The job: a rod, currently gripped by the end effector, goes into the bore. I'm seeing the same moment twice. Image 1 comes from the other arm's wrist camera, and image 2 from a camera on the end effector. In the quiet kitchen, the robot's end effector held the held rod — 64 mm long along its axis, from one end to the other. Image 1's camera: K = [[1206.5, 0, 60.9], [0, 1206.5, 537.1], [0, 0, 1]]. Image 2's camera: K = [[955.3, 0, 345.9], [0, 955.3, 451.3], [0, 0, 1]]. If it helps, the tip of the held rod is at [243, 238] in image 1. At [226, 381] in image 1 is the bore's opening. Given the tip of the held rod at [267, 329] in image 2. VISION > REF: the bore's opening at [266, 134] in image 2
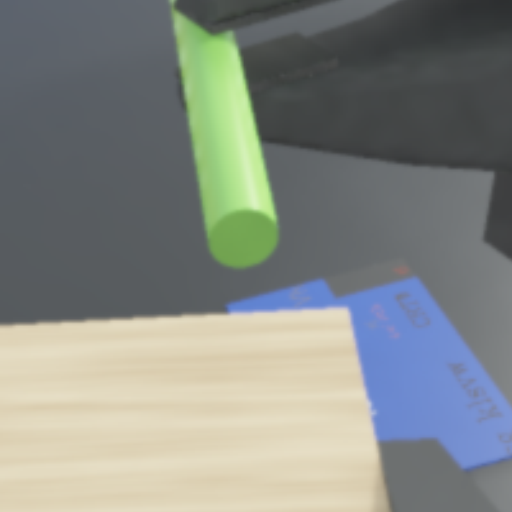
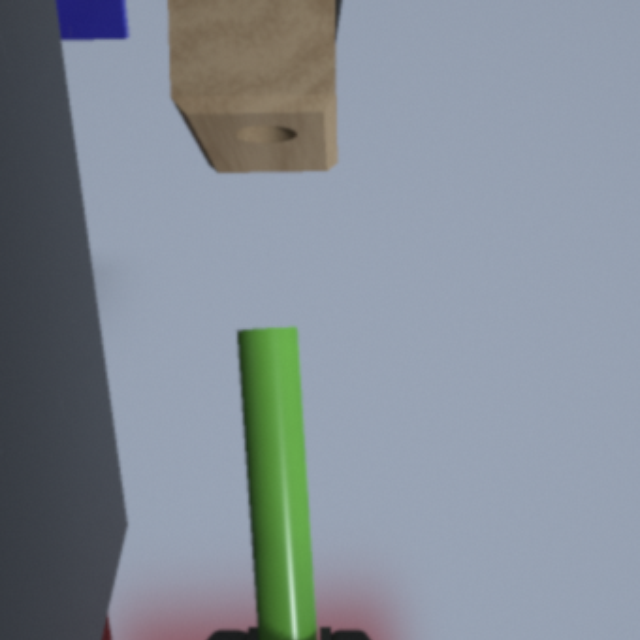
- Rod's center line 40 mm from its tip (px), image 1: [206, 47]
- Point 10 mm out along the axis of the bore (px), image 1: [220, 313]
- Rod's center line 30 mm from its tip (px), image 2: [284, 587]
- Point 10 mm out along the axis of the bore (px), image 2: [268, 222]
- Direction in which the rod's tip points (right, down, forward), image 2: [-0.06, -0.99, -0.10]
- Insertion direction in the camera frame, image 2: [-0.02, -1.00, -0.05]
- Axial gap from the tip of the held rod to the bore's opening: 22.5 mm
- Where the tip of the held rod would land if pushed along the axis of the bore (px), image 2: [262, 127]
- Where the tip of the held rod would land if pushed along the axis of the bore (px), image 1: [260, 381]
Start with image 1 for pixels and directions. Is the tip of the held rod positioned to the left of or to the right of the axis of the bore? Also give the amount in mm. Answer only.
Right, 2.9 mm
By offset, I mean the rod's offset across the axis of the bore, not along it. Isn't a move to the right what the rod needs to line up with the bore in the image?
No
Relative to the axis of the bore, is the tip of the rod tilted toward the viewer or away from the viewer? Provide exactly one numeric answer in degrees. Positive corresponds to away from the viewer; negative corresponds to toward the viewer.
3
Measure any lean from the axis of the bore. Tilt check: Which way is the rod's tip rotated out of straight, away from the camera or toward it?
The tip is rotated 3° away from the camera.
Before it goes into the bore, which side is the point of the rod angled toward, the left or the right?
It's angled toward the right.
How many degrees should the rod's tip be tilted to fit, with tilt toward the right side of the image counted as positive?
-2°
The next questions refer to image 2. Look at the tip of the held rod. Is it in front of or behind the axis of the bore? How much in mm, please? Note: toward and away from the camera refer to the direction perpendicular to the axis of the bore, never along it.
In front, 2.9 mm
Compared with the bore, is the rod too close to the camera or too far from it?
Too close
